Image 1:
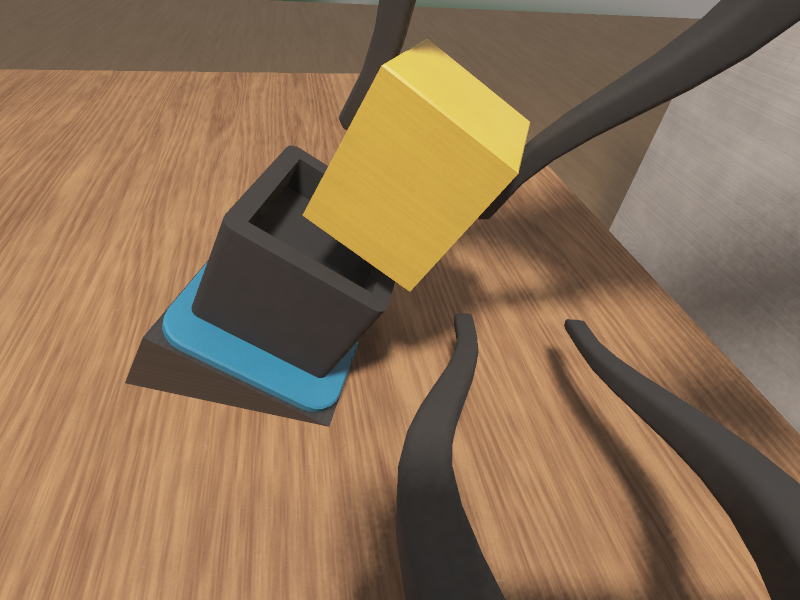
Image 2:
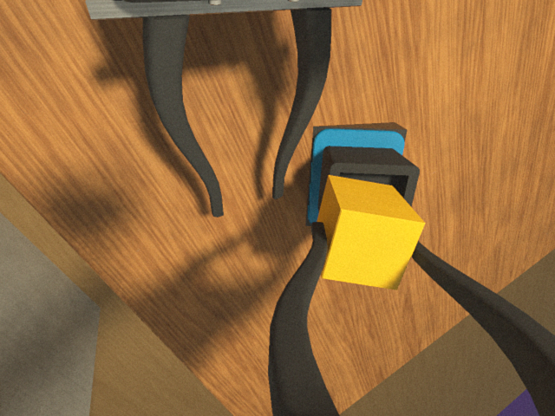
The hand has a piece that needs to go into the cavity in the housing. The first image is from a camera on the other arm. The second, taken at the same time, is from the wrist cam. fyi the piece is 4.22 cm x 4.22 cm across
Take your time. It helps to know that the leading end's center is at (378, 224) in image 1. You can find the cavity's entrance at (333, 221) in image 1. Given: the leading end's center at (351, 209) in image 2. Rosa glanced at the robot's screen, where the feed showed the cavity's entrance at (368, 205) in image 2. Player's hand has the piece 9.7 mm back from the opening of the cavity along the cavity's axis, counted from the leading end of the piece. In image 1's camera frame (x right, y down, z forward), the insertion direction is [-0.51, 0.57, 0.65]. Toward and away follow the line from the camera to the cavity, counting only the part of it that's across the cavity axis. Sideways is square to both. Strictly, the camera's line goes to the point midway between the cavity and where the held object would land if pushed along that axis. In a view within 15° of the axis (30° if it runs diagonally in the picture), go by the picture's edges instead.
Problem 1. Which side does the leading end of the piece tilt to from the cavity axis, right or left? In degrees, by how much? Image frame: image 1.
0°

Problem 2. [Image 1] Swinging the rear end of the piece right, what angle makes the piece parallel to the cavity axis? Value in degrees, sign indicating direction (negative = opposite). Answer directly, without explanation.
0

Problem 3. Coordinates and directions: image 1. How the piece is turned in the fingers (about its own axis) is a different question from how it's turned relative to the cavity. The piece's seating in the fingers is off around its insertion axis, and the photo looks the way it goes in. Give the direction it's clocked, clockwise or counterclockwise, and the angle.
clockwise, 7°

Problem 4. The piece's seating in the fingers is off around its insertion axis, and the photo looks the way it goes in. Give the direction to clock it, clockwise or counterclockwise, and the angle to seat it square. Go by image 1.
counterclockwise, 7°

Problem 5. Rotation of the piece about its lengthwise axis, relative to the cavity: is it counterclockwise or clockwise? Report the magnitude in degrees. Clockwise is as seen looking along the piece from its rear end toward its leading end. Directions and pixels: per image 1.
7° clockwise

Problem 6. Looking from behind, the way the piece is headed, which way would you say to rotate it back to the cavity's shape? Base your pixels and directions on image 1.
Counterclockwise.
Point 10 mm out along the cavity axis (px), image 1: (345, 202)
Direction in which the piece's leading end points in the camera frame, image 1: [-0.51, 0.57, 0.65]
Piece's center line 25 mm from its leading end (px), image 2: (359, 226)
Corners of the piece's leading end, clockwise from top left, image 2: (328, 175), (390, 186), (372, 239), (315, 230)
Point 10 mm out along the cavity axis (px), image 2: (372, 211)
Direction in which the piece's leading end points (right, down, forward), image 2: [0.04, -0.42, 0.91]
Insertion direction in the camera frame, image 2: [0.04, -0.42, 0.91]
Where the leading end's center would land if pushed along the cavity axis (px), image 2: (349, 203)
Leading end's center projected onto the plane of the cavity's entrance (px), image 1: (365, 242)

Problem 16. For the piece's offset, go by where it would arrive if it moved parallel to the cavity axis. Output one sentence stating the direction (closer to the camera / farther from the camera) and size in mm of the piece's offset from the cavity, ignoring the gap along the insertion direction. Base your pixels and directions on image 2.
The piece is 8.1 mm closer to the camera.

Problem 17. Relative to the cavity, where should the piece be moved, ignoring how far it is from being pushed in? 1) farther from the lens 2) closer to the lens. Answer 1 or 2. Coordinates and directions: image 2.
1
